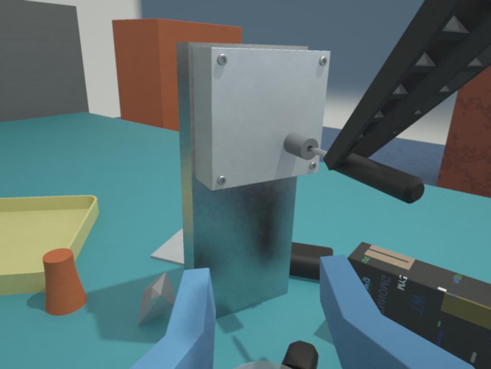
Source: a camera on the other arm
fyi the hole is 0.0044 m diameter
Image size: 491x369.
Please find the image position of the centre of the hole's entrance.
(309, 149)
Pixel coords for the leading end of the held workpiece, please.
(310, 148)
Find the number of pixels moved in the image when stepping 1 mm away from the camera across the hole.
1.3
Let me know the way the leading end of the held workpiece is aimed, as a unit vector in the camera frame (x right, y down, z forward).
[-0.46, -0.33, 0.83]
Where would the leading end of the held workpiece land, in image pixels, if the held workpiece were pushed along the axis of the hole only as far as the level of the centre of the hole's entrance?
(306, 147)
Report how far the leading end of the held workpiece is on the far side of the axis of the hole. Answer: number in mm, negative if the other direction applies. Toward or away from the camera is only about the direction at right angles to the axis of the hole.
-3
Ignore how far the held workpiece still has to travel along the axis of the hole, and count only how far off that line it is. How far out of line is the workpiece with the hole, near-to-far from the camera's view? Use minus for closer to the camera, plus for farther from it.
-3 mm
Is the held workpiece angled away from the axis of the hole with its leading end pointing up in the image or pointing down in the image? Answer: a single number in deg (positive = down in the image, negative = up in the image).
-1.0
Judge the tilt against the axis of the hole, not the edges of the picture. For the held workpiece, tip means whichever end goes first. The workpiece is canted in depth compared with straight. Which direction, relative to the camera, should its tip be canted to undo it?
Toward the camera
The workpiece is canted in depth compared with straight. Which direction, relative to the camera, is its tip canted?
Away from the camera
